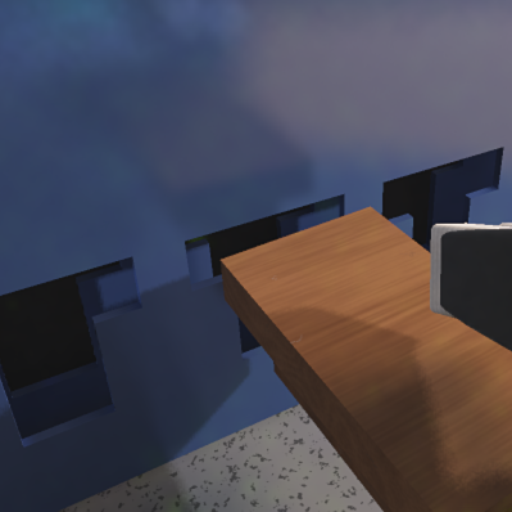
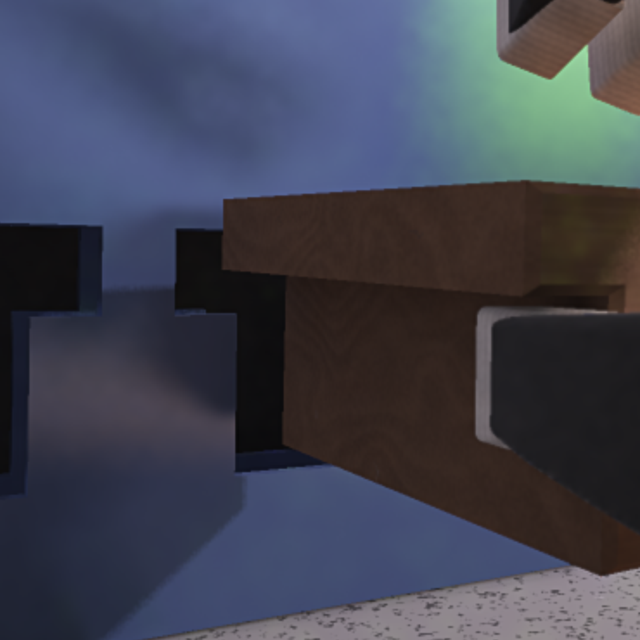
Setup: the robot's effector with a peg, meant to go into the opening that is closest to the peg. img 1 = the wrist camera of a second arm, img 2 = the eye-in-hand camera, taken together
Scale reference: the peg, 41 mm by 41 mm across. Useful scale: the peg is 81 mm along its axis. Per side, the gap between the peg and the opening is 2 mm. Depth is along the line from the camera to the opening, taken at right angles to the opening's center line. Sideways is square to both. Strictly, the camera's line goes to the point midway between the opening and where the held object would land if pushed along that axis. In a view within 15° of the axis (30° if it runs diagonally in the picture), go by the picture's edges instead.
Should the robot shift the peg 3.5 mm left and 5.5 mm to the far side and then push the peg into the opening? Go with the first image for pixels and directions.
No. Tilt the peg's rear end 2° left and 2° to the near side, pivoting on its tip. Then make that move, and push it straight in.
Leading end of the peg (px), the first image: (299, 295)
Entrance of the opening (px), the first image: (273, 285)
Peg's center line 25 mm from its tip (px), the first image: (354, 354)
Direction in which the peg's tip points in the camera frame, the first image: [-0.58, -0.44, 0.69]
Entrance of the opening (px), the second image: (293, 351)
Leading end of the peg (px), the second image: (329, 321)
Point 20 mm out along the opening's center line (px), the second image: (338, 361)
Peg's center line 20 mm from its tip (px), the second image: (388, 331)
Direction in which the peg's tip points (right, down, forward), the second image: [-0.55, -0.03, 0.83]
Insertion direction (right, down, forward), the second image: [-0.51, -0.01, 0.86]
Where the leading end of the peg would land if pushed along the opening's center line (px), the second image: (296, 316)
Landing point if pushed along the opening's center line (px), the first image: (274, 265)
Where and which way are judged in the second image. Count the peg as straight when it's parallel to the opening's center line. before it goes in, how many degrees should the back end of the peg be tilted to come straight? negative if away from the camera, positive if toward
+3°
